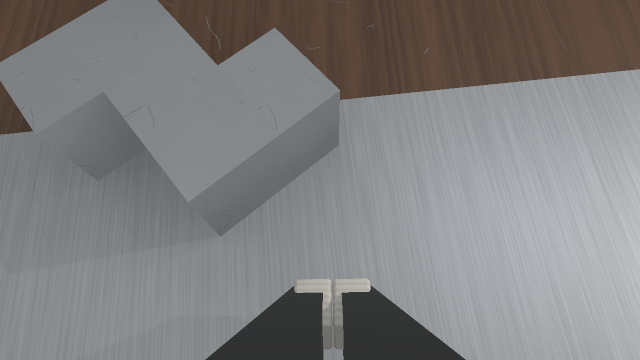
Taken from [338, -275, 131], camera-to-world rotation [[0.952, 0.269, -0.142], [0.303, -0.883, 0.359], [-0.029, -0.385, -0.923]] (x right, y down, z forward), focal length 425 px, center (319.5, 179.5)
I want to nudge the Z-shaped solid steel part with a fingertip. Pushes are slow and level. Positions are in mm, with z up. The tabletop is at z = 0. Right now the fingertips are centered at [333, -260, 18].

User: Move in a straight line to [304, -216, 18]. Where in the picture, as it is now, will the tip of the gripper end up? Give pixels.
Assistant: [283, 124]

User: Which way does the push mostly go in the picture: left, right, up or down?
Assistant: up

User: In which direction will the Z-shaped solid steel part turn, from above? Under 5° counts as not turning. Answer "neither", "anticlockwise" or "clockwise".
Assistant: anticlockwise

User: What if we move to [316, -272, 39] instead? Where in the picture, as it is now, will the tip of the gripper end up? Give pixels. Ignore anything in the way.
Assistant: [238, 310]

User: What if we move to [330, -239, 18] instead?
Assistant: [344, 215]
